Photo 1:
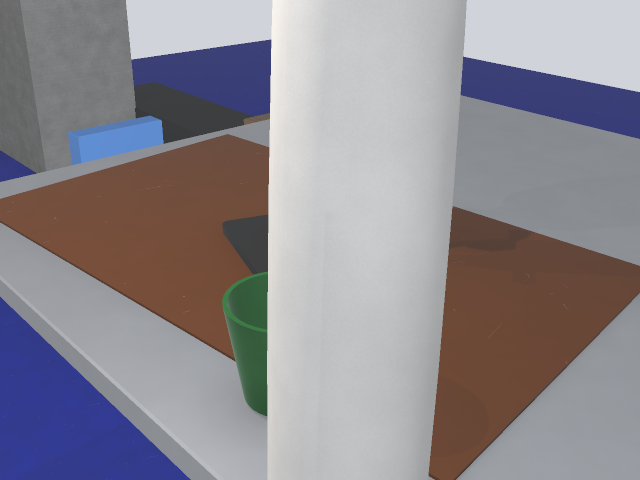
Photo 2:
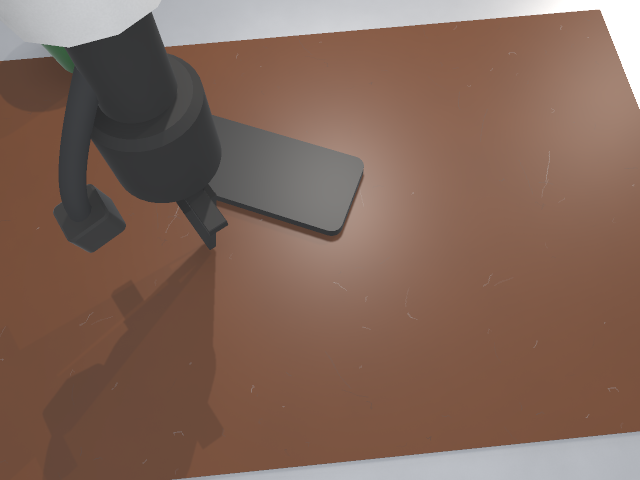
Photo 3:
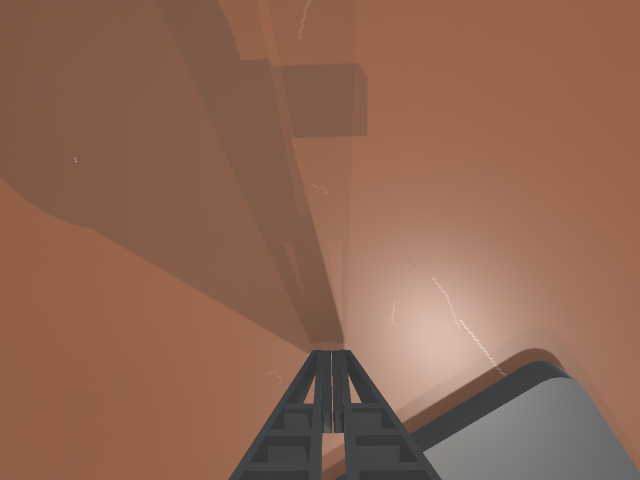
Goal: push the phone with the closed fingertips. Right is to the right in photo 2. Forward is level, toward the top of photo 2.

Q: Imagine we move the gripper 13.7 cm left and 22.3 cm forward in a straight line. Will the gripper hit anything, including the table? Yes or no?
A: Yes
